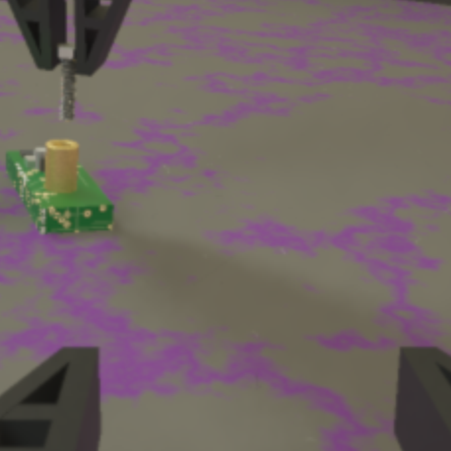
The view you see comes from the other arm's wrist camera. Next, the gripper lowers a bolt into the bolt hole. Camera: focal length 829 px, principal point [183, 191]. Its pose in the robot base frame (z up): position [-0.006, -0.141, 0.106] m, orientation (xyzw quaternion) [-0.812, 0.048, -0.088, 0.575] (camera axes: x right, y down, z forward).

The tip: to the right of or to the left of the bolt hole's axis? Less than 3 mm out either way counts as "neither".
neither

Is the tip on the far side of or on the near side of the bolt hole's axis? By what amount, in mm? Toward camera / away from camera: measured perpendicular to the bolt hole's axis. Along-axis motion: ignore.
Hard to tell from this view: probably between 3 mm to the near side and 7 mm to the far side. I'd look again from closer, or from another side.

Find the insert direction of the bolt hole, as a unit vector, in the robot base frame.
[0.00, 0.00, -1.00]

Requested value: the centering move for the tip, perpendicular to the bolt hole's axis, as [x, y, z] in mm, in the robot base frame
[-1.3, -0.4, 0.0]

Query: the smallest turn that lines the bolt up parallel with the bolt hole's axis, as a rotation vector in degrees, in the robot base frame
[0, 1, 0]

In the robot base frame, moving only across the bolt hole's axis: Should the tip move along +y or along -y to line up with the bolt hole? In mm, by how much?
Hard to tell from this view: probably between 9 mm -y and 1 mm +y. A closer look or another angle would help.

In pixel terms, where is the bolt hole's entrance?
[62, 143]

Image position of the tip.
[67, 119]

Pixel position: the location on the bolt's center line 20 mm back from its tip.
[69, 59]

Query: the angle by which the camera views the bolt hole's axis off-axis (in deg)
74°

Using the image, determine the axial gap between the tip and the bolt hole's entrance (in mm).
9 mm

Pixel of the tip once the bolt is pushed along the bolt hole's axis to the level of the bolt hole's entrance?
[66, 143]

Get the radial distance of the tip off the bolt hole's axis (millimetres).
1 mm
